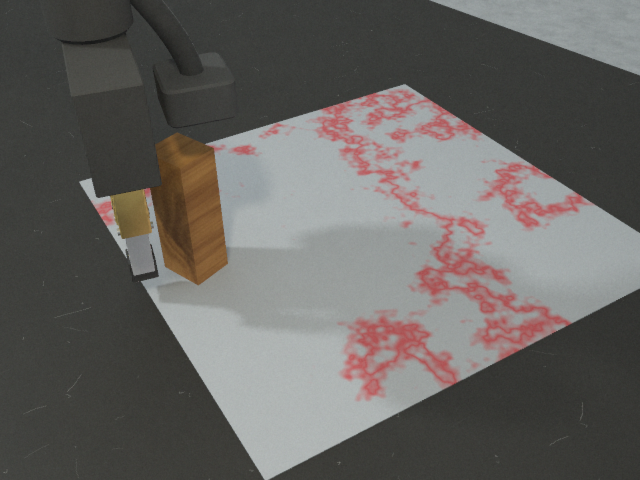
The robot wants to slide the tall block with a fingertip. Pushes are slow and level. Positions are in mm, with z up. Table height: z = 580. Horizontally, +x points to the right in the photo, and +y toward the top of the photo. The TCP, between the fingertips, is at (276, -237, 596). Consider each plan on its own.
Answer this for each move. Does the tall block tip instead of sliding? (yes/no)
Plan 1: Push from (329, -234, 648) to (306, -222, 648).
yes
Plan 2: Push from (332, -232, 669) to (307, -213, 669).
yes
